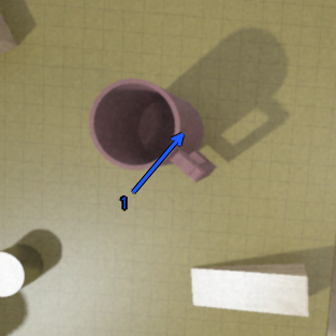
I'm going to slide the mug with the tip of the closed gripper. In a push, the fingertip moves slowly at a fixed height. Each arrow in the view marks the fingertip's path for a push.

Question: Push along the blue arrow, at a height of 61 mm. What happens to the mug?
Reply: It slides, and turns counterclockwise by about 35° (seen from above).
